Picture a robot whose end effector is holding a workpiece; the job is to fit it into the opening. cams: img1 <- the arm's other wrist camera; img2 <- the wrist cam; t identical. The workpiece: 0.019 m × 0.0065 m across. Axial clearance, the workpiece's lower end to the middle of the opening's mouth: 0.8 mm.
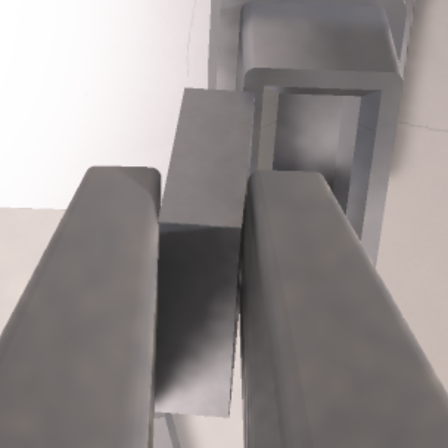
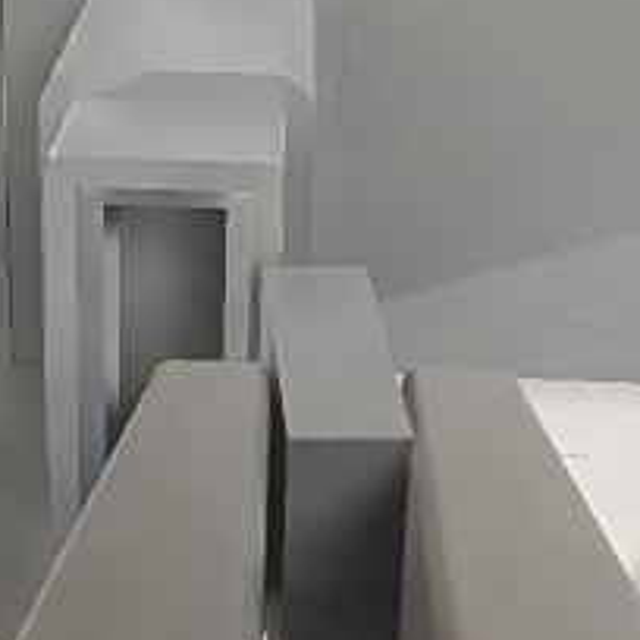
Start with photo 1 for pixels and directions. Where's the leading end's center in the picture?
[215, 179]
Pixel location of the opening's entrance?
[311, 195]
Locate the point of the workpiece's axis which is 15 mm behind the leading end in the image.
[203, 265]
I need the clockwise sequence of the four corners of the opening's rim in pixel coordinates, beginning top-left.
[279, 101], [362, 104], [340, 280], [264, 277]
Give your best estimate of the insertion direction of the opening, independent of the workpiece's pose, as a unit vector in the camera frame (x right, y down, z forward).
[0.01, -0.60, 0.80]
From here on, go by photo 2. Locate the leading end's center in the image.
[309, 406]
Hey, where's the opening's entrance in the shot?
[162, 368]
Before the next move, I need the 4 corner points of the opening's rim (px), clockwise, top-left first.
[100, 212], [225, 216], [220, 514], [103, 510]
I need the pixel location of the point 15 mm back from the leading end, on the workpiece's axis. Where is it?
[329, 520]
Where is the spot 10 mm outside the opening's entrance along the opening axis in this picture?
[151, 432]
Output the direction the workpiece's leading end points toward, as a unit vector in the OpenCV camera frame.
[-0.07, -0.48, 0.87]
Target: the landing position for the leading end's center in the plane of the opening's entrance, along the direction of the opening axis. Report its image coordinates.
[309, 401]
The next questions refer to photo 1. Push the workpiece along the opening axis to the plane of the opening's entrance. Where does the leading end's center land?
[215, 175]
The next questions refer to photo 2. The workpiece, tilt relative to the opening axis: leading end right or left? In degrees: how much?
5° left
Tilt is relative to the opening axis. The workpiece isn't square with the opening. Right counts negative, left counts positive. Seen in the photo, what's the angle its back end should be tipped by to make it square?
5°
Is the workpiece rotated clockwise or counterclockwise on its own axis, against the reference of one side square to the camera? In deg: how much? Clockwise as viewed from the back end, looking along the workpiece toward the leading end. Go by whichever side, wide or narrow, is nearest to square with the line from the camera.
11° clockwise
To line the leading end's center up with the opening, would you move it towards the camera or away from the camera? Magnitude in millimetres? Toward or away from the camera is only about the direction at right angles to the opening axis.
1 mm towards
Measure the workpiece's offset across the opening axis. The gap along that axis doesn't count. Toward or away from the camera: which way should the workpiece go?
Toward the camera
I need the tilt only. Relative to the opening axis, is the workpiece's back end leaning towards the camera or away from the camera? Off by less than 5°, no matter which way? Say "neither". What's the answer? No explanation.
neither
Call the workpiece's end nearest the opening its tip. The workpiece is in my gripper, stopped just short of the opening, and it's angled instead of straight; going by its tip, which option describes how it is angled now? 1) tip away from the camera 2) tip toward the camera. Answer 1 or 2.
2
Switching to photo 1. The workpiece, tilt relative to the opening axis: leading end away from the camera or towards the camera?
away
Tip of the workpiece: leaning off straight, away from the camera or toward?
Away
